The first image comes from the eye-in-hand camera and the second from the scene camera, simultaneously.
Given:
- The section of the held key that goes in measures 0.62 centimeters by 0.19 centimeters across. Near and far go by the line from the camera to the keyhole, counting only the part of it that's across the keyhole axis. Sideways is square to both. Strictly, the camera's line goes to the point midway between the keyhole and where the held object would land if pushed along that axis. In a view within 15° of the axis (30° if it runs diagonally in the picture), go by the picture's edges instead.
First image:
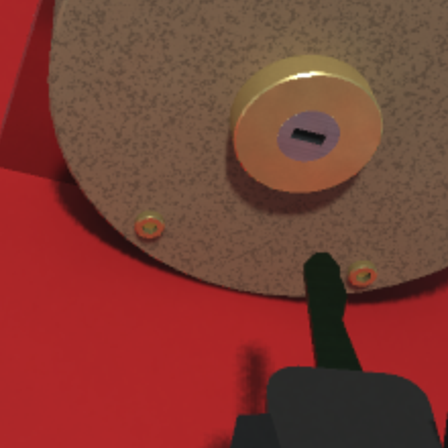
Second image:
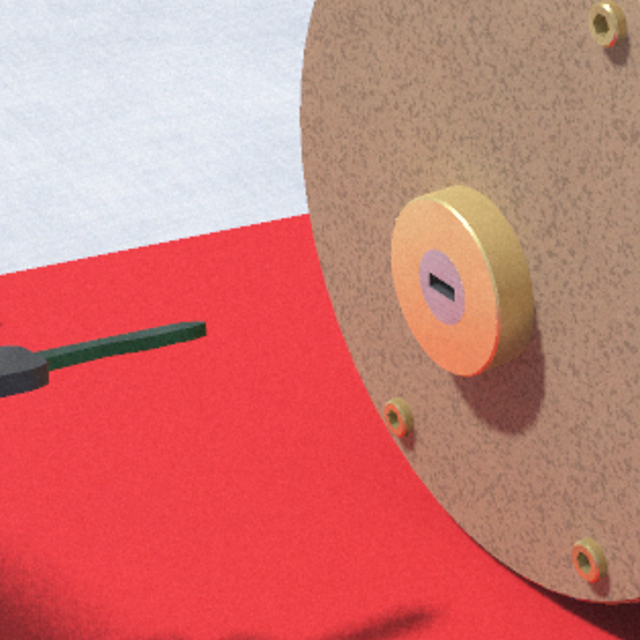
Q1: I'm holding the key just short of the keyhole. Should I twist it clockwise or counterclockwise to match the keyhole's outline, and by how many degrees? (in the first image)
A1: Clockwise, 17 degrees.
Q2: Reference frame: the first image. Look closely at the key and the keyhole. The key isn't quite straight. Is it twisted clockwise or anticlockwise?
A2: anticlockwise
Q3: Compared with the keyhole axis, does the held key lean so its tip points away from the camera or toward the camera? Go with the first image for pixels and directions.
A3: Away
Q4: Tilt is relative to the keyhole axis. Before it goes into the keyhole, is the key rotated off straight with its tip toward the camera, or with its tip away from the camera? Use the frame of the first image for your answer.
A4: It's rotated with its tip away from the camera.
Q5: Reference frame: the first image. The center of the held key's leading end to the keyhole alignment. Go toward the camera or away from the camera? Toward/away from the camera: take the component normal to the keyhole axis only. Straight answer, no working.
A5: Away
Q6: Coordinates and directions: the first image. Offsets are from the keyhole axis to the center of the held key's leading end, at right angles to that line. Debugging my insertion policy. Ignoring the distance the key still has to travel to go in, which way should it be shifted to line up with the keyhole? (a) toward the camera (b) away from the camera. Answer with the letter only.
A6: b
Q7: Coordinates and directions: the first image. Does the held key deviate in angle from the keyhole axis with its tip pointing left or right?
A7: Right
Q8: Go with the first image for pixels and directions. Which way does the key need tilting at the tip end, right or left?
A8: Left
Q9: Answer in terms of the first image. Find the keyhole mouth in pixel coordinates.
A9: (308, 136)
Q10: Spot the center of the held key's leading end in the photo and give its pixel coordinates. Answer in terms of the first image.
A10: (321, 257)
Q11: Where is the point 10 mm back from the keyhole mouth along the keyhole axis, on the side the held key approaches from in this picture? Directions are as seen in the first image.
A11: (319, 168)
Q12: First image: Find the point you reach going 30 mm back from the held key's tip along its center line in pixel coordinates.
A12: (347, 409)
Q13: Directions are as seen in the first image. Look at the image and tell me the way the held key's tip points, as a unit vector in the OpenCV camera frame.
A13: [0.11, -0.44, 0.89]
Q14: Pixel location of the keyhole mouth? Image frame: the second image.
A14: (442, 287)
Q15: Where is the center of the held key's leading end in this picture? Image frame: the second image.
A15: (204, 328)
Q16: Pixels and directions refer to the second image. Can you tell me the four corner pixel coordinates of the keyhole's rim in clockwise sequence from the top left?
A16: (429, 271), (454, 288), (454, 302), (429, 286)
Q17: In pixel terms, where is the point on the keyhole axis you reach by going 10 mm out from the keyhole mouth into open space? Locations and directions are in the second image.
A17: (389, 306)
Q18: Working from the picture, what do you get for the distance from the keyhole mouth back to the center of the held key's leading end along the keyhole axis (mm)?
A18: 37.9 mm
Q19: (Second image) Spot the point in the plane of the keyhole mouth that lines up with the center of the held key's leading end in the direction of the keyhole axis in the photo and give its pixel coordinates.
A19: (415, 256)
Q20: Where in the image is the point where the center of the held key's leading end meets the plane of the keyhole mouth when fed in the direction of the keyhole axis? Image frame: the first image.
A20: (279, 118)
